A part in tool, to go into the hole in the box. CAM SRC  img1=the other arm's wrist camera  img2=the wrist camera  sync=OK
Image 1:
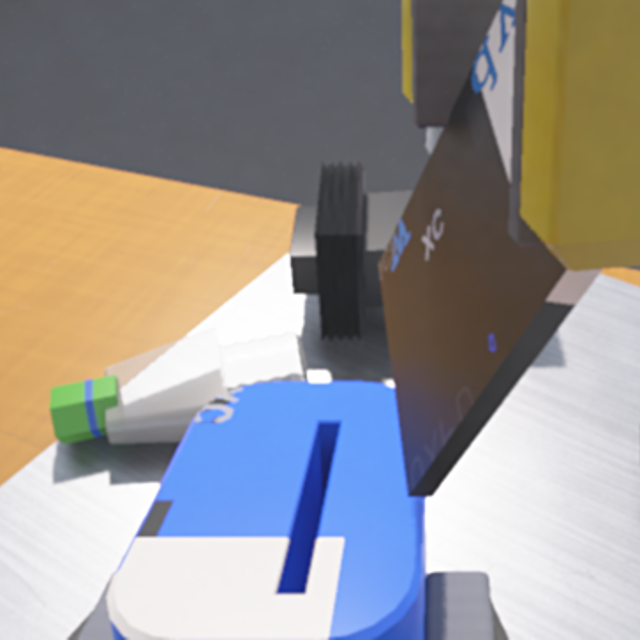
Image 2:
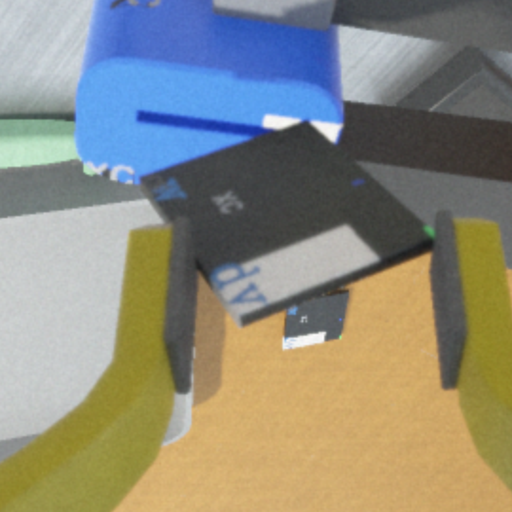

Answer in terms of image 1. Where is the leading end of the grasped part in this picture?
(401, 369)

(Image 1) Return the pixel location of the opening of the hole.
(313, 493)

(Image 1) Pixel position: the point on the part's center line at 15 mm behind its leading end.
(466, 257)

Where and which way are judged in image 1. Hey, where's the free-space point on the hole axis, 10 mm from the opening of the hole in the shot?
(307, 400)

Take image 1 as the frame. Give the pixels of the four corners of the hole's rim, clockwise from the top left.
(318, 420), (341, 420), (305, 593), (275, 593)

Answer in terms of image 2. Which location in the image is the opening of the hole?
(221, 127)

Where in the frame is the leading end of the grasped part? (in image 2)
(225, 153)

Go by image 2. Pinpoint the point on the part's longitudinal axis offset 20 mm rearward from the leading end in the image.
(292, 227)

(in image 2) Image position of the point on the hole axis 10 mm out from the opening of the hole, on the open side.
(218, 178)

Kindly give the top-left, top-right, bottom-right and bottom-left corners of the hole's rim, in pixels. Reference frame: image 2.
(137, 110), (305, 132), (302, 144), (136, 122)

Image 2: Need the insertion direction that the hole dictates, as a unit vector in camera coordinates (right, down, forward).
[0.00, -0.78, 0.62]

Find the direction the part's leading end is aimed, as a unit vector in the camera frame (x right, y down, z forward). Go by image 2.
[-0.43, -0.50, 0.76]

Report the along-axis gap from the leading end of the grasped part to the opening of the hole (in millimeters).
13.0 mm

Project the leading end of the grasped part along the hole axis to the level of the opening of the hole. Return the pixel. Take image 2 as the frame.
(229, 84)

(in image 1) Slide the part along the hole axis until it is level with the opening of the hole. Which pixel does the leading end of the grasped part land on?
(404, 493)

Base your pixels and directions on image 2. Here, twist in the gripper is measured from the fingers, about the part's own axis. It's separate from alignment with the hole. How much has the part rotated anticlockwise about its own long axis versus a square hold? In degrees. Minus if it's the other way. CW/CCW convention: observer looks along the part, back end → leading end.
5

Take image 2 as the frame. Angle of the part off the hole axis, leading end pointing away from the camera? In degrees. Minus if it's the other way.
21

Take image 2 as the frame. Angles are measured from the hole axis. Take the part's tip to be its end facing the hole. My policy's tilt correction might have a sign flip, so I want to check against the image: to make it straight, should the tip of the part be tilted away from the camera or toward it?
The tip should be tilted toward the camera.

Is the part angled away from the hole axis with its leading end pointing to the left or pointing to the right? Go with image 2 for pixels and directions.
left

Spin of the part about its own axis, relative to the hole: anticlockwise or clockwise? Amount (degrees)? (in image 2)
anticlockwise, 13°

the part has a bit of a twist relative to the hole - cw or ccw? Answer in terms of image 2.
ccw

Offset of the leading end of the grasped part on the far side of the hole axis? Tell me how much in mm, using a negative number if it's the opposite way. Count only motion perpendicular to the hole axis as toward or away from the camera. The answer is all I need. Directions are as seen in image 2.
-8.4

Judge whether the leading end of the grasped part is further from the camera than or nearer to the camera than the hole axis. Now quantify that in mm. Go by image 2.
nearer, 8.4 mm
